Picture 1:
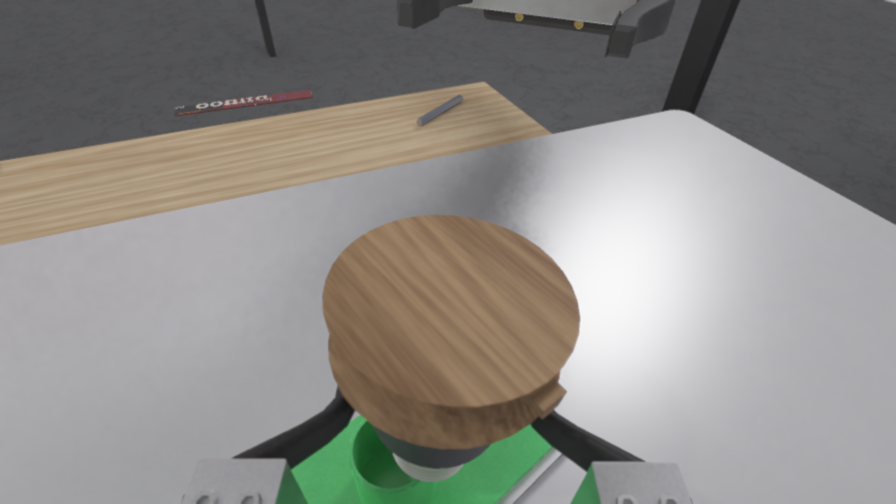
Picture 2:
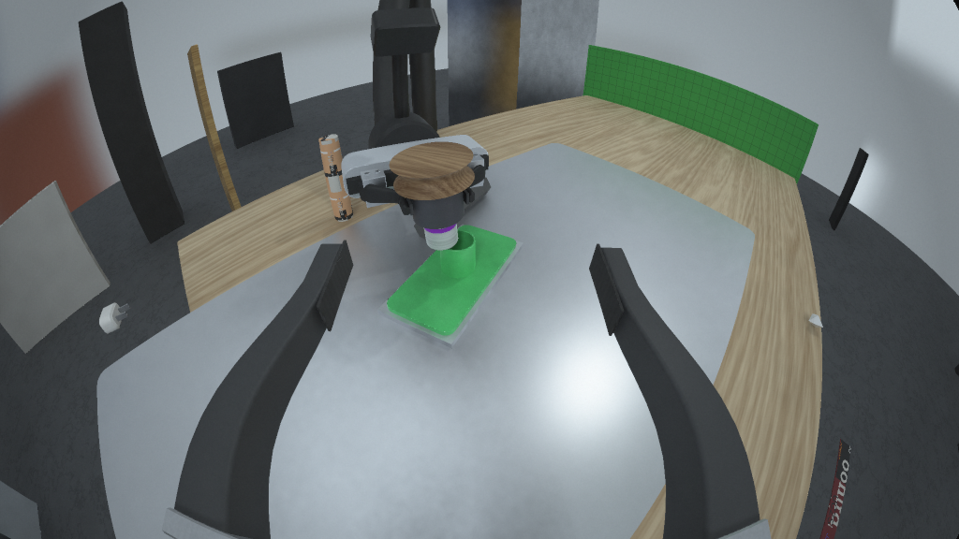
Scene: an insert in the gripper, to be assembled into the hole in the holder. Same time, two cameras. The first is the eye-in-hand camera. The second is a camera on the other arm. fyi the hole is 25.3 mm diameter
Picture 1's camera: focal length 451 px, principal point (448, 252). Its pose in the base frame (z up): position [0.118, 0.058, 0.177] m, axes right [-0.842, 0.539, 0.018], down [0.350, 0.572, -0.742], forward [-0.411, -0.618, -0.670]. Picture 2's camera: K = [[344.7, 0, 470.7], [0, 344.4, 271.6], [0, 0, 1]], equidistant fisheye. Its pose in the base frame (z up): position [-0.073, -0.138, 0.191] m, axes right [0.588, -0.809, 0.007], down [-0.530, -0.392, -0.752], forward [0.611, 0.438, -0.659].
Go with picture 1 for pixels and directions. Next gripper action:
Tilt the insert's rear end 5 degrees to the left, pivoting on its leading end. Move the insert 11.8 mm to the left and 1.8 mm further from the camera. Then slide it straight in.
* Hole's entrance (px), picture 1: (392, 446)
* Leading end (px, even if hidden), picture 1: (430, 443)
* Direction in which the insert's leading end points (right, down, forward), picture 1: [-0.10, 0.75, 0.65]
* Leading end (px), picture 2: (442, 240)
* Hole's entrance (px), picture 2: (457, 240)
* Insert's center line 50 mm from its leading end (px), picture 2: (434, 182)
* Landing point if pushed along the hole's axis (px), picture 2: (442, 243)
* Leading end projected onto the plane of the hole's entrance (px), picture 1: (430, 447)
